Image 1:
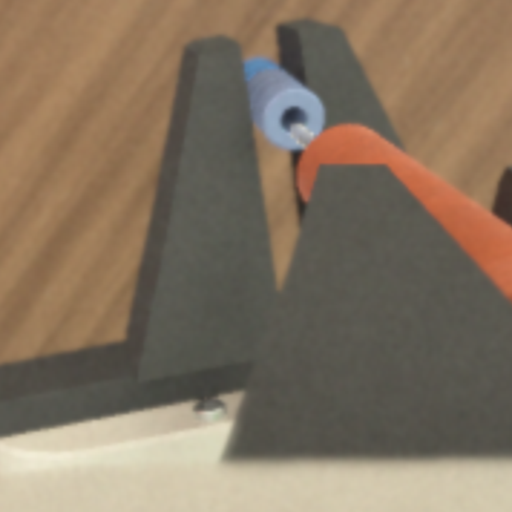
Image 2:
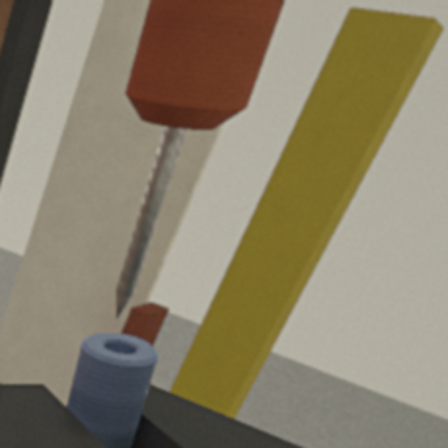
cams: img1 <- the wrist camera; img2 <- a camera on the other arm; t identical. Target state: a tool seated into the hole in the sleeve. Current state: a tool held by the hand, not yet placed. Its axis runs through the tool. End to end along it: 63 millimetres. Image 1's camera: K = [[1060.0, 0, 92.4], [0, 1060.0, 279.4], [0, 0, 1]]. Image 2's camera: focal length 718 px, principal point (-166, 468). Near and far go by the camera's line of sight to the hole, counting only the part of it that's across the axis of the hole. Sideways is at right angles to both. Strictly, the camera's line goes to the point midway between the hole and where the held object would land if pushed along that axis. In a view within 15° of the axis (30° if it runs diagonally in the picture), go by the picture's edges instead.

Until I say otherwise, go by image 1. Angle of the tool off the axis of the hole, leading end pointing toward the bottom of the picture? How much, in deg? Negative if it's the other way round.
0

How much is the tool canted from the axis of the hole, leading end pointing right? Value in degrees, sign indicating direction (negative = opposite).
-2

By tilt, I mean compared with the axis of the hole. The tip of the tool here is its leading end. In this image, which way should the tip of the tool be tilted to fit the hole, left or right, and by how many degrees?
Right, 2 degrees
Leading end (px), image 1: (291, 126)
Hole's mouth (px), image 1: (294, 120)
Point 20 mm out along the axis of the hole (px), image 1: (336, 160)
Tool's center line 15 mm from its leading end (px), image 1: (326, 156)
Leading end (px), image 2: (116, 318)
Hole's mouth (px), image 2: (120, 346)
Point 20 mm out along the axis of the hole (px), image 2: (174, 151)
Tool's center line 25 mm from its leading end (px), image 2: (199, 52)
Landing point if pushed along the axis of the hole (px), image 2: (109, 345)
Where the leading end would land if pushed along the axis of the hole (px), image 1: (285, 120)
